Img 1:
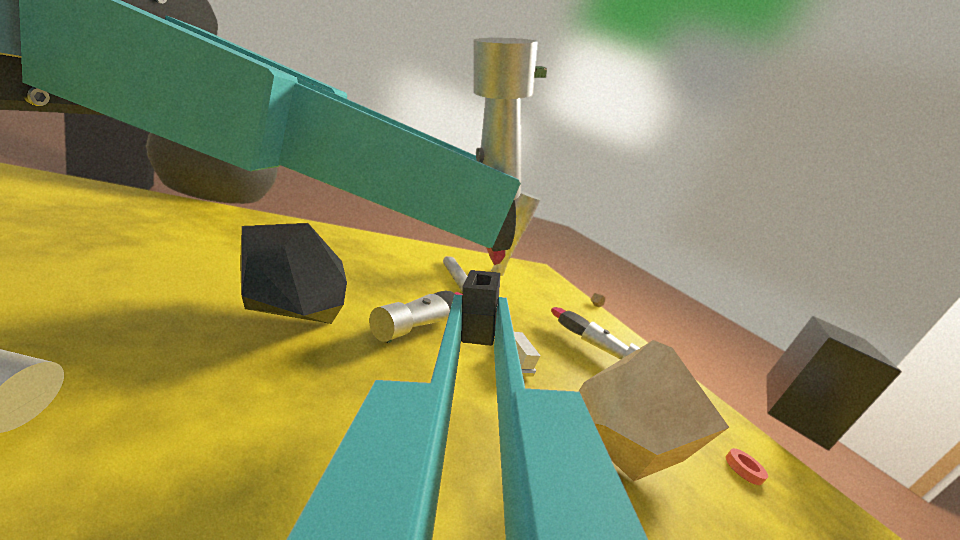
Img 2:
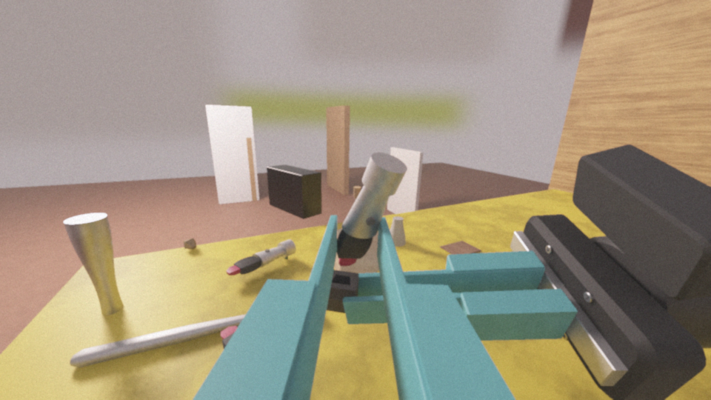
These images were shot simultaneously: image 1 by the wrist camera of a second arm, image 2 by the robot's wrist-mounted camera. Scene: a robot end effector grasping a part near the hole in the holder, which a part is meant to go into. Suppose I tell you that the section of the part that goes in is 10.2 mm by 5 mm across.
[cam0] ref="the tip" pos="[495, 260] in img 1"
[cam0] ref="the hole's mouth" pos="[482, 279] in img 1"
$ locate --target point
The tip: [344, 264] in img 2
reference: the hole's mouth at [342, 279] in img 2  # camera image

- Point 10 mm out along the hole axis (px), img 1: [483, 255]
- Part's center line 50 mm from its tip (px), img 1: [501, 123]
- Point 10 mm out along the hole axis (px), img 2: [342, 268]
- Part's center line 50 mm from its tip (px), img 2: [373, 198]
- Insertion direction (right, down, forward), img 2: [-0.03, 0.83, 0.56]
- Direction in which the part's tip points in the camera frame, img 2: [-0.31, 0.77, 0.56]
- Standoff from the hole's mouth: 8.3 mm
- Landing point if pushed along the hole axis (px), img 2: [344, 273]
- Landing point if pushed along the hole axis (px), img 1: [493, 280]
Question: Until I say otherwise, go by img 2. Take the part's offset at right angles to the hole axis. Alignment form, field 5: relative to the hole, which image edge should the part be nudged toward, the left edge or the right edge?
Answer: Left edge
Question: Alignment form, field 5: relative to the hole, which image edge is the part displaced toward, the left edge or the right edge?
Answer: Right edge
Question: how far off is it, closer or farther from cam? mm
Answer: farther, 4.3 mm
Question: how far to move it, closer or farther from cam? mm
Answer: closer, 4.3 mm
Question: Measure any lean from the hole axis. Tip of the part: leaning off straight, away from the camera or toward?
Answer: Away
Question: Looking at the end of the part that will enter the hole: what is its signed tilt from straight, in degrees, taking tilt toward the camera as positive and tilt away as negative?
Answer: -3°
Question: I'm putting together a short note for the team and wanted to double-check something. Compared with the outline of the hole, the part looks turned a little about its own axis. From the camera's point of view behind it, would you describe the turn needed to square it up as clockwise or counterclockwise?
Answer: Clockwise
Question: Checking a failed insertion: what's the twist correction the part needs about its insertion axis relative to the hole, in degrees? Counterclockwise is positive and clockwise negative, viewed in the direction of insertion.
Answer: -24°
